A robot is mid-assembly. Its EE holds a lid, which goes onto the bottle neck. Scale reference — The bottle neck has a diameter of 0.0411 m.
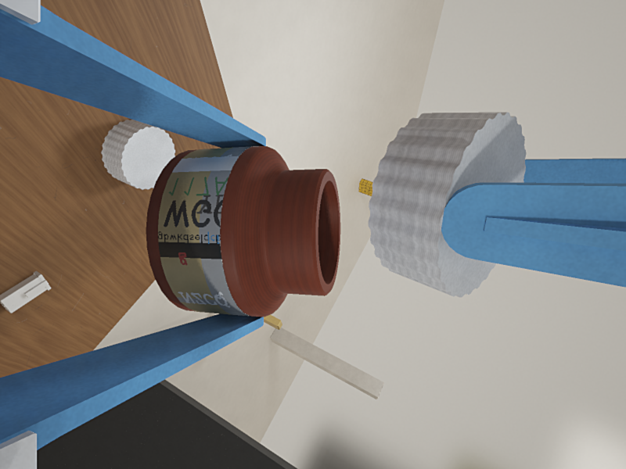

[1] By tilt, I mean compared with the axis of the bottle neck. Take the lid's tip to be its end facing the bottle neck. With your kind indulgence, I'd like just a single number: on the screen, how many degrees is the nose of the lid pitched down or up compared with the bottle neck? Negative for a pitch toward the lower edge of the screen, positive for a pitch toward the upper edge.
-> +12°

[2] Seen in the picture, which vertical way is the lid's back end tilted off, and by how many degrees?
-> Down, 12°

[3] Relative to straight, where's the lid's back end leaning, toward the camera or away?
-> It's leaning toward the camera.

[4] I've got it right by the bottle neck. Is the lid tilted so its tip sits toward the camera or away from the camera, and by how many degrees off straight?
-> Tip away from the camera, 33°

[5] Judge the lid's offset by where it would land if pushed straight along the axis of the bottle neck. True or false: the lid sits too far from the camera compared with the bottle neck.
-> False
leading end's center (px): (420, 197)
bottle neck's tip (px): (330, 232)
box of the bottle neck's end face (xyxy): [315, 171, 340, 293]
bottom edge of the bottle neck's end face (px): (330, 291)
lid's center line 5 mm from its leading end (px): (436, 200)
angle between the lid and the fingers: 31°
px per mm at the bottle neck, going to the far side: 0.6
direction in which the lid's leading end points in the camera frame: [-0.66, -0.25, 0.71]
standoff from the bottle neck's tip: 0.028 m
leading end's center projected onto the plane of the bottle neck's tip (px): (327, 198)
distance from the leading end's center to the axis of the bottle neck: 0.012 m
